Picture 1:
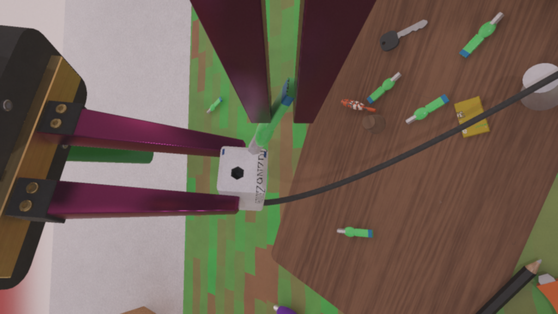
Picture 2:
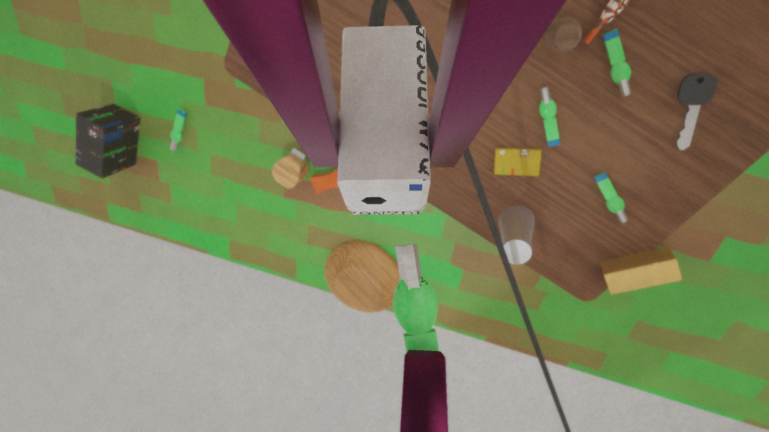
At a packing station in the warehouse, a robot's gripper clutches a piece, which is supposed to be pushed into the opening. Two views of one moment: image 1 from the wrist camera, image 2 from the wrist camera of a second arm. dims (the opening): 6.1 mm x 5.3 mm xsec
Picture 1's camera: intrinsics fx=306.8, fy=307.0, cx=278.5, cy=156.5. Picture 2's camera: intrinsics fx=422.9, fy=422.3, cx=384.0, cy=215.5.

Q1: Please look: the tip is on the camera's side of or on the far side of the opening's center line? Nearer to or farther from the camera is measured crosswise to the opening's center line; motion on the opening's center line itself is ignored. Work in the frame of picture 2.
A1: Far side
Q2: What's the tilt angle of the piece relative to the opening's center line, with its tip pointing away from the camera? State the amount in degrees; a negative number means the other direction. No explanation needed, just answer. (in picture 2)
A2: -15
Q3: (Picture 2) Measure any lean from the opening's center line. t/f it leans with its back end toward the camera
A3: false
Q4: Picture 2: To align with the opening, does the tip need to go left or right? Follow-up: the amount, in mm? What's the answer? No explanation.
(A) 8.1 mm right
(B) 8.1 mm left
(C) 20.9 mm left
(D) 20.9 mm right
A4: B
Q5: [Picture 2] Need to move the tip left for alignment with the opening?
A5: Yes
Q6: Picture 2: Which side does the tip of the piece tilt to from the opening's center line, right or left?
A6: Left
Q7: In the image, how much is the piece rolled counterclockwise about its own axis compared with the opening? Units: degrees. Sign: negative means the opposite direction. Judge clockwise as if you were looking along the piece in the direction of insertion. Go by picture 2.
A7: -5
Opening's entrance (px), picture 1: [237, 173]
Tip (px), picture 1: [253, 149]
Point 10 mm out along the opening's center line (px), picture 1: [236, 165]
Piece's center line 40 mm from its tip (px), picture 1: [288, 93]
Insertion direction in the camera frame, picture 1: [-0.09, 0.35, 0.93]
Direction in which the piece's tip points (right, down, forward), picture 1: [-0.35, 0.45, 0.82]
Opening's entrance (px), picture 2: [373, 200]
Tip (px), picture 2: [406, 245]
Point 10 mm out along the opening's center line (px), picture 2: [373, 239]
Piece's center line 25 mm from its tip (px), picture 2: [420, 341]
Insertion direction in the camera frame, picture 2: [0.00, -0.96, 0.29]
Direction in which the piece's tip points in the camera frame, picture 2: [-0.15, -0.99, 0.03]
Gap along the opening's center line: 9.9 mm
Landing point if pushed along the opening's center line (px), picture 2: [405, 208]
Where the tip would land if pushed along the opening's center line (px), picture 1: [253, 157]
